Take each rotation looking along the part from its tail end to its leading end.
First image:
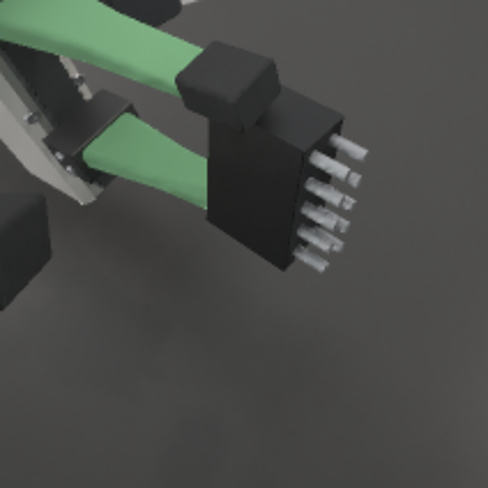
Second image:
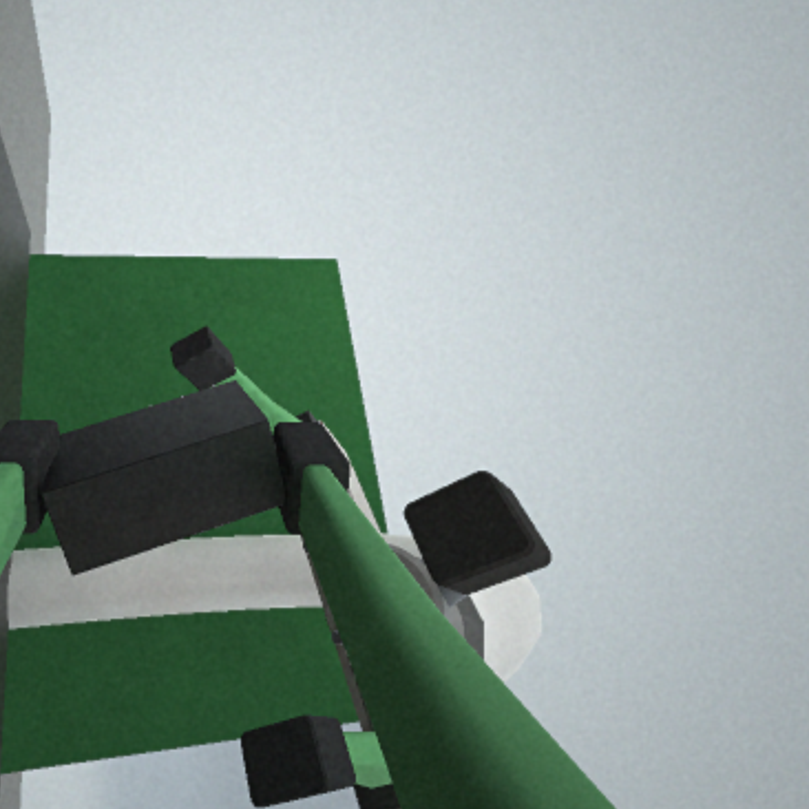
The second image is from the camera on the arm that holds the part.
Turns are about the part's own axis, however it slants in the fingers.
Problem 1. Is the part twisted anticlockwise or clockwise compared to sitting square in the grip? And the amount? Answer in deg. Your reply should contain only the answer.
Anticlockwise, 17°
